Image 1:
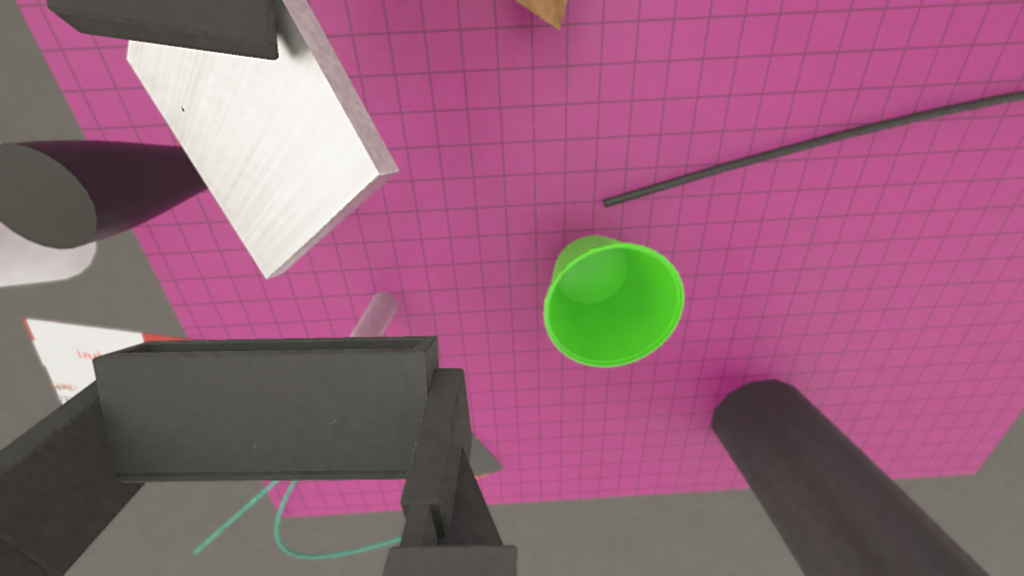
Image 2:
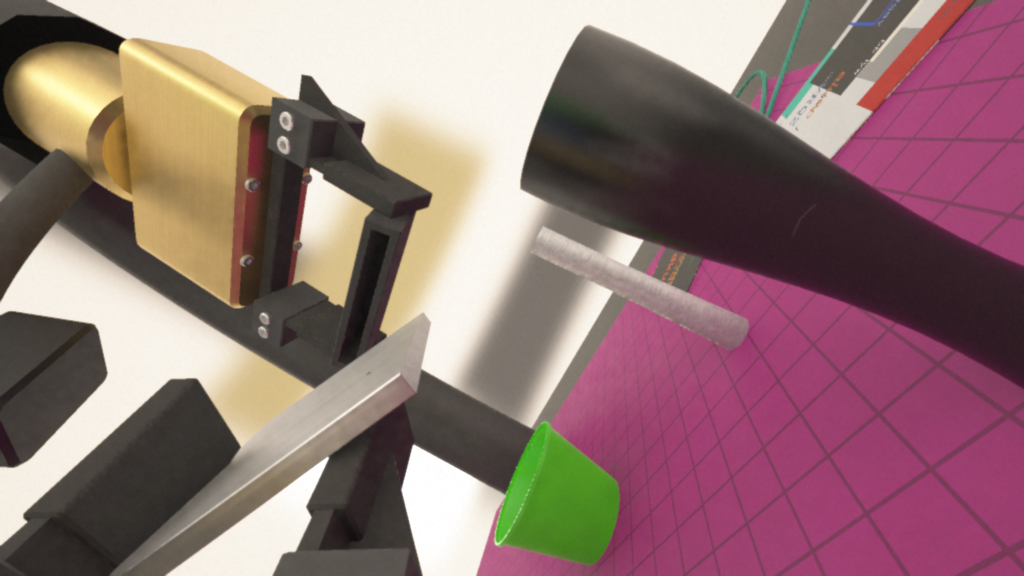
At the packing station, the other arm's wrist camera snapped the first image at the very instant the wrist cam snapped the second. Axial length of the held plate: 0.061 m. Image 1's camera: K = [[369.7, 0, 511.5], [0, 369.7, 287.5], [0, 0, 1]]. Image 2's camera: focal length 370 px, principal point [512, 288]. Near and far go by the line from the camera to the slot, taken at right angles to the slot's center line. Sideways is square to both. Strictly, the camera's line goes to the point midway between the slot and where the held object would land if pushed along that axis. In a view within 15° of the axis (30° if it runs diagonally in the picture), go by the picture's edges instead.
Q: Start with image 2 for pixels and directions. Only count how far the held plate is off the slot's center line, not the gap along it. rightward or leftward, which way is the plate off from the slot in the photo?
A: rightward
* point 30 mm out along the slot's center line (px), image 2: [326, 363]
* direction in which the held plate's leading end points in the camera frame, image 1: [0.46, 0.88, 0.15]
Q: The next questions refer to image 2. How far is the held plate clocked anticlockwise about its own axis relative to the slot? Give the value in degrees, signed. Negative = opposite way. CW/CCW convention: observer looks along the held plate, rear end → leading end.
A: -34
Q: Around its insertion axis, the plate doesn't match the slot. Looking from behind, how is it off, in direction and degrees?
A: Clockwise by 34°
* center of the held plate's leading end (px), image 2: [351, 371]
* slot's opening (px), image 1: [275, 345]
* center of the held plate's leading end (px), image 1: [319, 236]
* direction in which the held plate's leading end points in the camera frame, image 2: [-0.17, -0.11, 0.98]
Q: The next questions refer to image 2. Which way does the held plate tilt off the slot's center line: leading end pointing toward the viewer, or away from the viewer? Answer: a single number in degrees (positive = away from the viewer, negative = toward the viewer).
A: +26
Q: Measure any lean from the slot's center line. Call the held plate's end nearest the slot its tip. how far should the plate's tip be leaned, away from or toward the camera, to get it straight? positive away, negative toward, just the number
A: -26°
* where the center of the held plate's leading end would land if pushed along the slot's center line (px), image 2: [373, 328]
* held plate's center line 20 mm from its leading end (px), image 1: [268, 151]
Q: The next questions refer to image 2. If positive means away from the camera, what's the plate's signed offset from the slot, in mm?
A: +7.3 mm
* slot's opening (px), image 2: [361, 305]
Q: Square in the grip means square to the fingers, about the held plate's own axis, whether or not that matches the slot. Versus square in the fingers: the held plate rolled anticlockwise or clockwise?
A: anticlockwise
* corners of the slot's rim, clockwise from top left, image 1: [120, 352], [149, 343], [421, 339], [414, 347]
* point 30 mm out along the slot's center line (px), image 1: [258, 201]
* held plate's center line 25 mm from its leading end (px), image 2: [326, 403]
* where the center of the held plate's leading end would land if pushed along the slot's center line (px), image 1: [329, 336]
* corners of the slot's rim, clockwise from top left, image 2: [371, 229], [390, 236], [353, 366], [338, 362]
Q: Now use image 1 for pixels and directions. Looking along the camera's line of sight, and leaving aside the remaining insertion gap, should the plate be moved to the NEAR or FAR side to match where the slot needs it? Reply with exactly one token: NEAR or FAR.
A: NEAR
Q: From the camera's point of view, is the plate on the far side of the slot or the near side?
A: The far side
